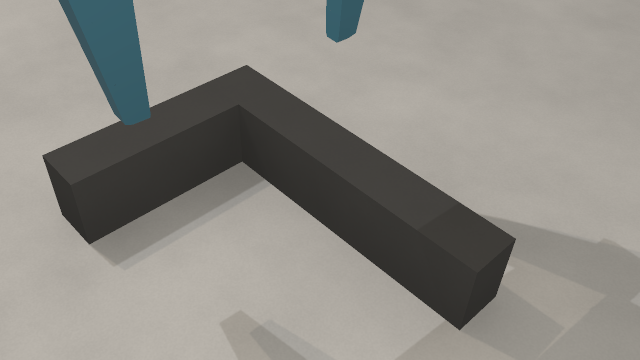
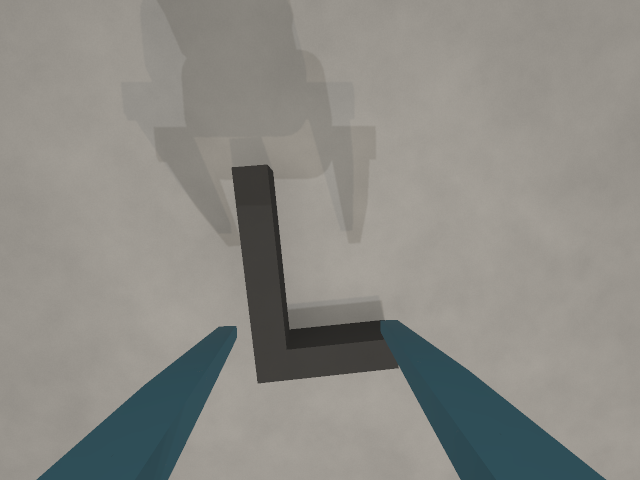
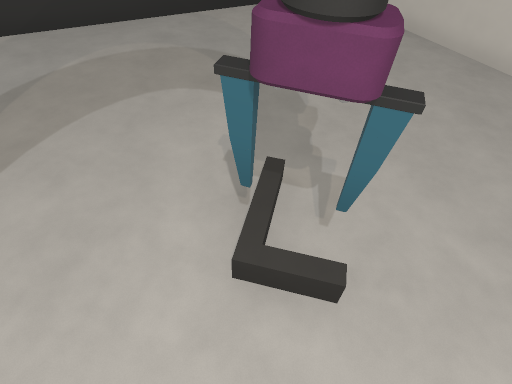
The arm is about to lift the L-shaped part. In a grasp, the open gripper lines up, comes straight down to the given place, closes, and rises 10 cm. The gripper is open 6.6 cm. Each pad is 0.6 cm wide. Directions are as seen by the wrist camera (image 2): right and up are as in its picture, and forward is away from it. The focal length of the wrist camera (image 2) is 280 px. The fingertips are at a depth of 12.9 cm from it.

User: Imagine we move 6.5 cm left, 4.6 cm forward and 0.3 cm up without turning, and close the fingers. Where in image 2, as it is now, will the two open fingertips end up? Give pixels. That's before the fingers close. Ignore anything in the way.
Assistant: (154, 302) and (262, 299)

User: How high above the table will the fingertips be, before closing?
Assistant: 1.1 cm

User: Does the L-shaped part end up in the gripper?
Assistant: No.

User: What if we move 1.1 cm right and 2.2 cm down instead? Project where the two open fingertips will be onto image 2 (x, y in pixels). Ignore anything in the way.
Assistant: (261, 378) and (404, 371)

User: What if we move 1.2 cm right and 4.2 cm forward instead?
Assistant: (277, 308) and (385, 304)

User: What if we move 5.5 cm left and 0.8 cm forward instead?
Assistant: (128, 325) and (266, 320)

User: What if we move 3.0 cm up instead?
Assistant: (236, 265) and (380, 261)
